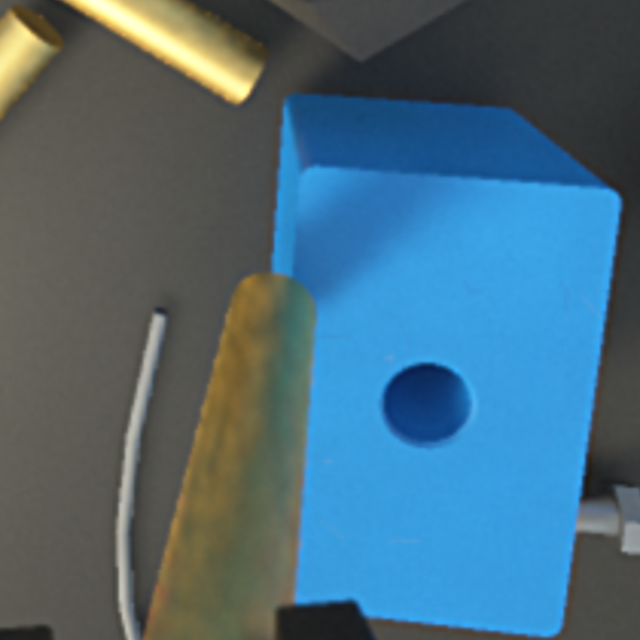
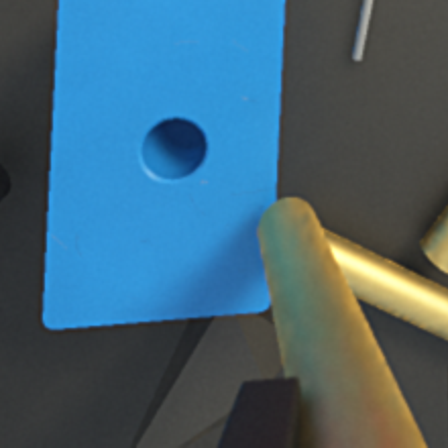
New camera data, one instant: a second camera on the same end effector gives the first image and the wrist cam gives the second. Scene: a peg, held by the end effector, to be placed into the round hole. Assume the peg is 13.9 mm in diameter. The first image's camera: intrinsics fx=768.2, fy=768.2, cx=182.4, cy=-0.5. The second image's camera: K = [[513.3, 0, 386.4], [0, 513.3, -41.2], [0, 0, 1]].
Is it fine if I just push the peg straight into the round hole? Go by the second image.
No. Tilt the peg's rear end 7 degrees to the left and 6 degrees away from the viewer, pivoting on its tip. Shift the peg 30.5 mm to the left and 11.8 mm toward the viewer. Then push it straight in.
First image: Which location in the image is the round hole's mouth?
[428, 405]
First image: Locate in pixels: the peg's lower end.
[273, 310]
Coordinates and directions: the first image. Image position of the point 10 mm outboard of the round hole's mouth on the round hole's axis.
[443, 447]
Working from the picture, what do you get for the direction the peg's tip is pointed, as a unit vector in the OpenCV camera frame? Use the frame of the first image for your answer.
[0.21, -0.20, 0.96]
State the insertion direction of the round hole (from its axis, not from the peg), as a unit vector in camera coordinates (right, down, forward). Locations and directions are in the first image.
[0.08, -0.14, 0.99]
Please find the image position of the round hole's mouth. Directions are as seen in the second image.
[173, 150]
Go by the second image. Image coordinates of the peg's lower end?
[287, 227]
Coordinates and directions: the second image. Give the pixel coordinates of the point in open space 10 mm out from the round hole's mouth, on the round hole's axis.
[164, 166]
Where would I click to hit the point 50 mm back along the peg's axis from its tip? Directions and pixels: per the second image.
[333, 367]
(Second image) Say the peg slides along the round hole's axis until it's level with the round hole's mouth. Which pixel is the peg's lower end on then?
[287, 217]
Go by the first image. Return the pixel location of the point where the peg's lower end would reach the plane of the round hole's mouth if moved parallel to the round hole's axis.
[272, 294]
